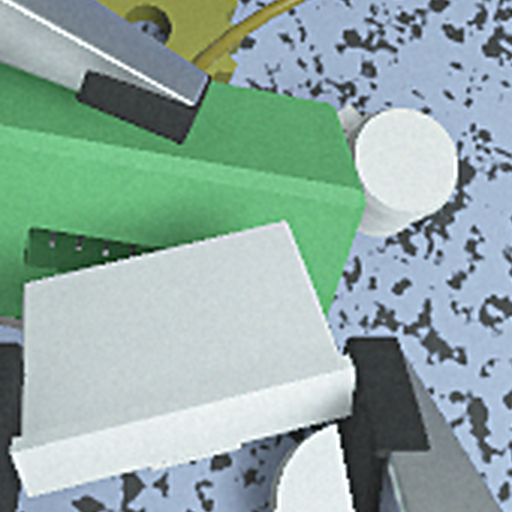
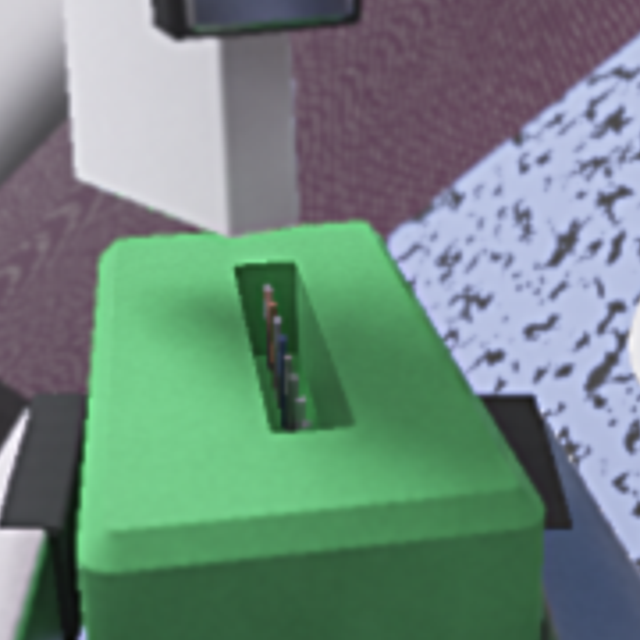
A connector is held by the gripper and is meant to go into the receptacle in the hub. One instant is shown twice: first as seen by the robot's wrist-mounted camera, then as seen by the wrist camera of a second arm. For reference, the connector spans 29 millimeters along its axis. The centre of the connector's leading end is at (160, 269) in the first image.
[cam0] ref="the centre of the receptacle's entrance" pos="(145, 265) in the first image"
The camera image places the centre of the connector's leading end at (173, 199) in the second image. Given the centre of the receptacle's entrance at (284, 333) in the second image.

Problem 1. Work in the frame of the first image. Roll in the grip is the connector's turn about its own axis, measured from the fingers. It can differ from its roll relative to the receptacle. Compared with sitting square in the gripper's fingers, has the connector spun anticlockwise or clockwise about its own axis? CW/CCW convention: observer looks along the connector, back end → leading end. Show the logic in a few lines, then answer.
Across its leading end, its midline runs from (28, 301) to (289, 238)
Square in the fingers, that would run from (24, 282) to (290, 257)
So it's rolled about 10° anticlockwise
Answer: anticlockwise

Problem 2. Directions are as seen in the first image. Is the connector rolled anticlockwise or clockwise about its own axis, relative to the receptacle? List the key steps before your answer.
Across its leading end, its midline runs from (28, 301) to (289, 238)
Matched to the receptacle, that would run from (25, 258) to (286, 279)
So it's rolled about 23° anticlockwise
Answer: anticlockwise

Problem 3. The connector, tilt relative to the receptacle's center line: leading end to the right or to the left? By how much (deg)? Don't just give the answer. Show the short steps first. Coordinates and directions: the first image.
Leading end at (160, 269)
20 mm back along its center line: (179, 374)
If it were straight, that would be at (157, 373)
The difference has a component of 22.2 px to the right
At about 8.47 px/mm, that's 22.2 / 8.47 = 2.6 mm
Its back end leans asin(2.6 / 20) = 7° that way, so its leading end points to the left
Answer: left, 7°

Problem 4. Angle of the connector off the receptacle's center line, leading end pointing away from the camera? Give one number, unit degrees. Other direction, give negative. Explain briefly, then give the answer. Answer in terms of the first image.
Leading end at (160, 269)
20 mm back along its center line: (179, 374)
If it were straight, that would be at (157, 373)
The difference has a component of 2.3 px further from the camera
At about 6.5 px/mm, that's 2.3 / 6.5 = 0.4 mm
Its back end leans asin(0.4 / 20) = 1° that way, so its leading end points nearer to the camera
Answer: -1

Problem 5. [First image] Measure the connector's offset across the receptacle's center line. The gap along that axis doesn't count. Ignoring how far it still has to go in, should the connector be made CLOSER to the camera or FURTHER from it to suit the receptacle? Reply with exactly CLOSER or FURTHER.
FURTHER

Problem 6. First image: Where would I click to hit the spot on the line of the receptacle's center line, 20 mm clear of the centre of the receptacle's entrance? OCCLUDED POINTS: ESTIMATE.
(140, 354)

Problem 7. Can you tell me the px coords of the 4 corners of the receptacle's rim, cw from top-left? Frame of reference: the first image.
(28, 226), (266, 265), (255, 302), (22, 264)

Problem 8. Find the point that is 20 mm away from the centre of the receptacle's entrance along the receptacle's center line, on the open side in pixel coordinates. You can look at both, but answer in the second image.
(278, 136)

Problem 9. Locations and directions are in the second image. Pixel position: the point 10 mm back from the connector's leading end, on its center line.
(166, 94)

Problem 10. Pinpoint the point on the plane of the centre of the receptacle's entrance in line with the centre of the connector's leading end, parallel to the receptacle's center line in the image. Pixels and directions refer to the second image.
(180, 338)

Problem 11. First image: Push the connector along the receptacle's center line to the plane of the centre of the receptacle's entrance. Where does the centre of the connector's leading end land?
(162, 211)
